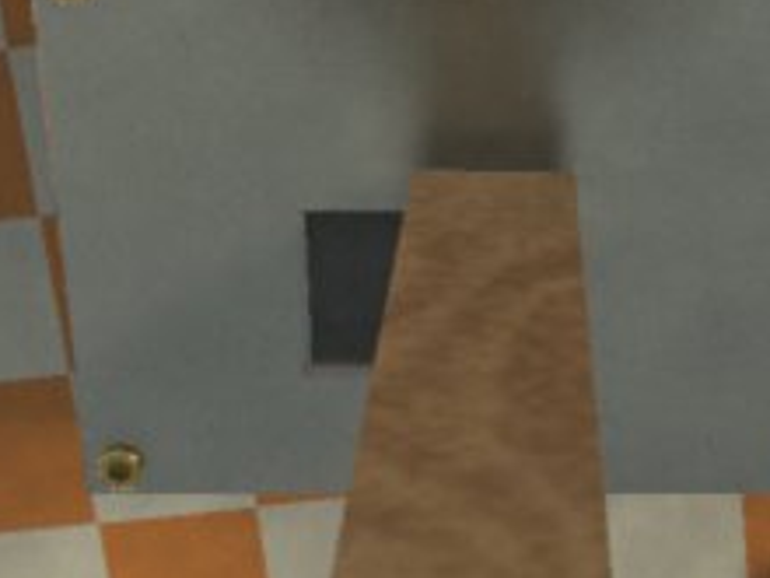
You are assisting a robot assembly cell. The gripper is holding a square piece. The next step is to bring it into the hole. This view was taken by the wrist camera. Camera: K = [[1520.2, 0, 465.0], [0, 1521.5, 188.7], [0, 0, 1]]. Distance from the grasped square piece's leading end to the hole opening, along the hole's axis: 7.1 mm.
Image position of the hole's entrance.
[392, 294]
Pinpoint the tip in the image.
[493, 245]
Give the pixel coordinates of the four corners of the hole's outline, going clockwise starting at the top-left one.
[303, 216], [478, 216], [478, 369], [310, 369]
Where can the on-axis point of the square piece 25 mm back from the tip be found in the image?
[489, 329]
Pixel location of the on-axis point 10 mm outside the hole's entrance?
[389, 329]
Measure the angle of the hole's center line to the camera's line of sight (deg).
27
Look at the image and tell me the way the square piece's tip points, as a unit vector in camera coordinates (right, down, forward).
[0.04, -0.35, 0.94]
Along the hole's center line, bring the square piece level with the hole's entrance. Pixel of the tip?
[492, 223]
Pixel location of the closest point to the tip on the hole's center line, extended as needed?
[390, 319]
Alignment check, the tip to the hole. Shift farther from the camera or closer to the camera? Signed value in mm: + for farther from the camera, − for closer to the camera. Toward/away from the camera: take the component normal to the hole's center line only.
+11
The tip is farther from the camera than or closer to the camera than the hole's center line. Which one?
closer
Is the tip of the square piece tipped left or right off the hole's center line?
right
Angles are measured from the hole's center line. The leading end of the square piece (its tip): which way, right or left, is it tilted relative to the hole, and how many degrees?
Right, 2°
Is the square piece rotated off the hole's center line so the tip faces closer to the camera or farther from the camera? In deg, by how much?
3° farther
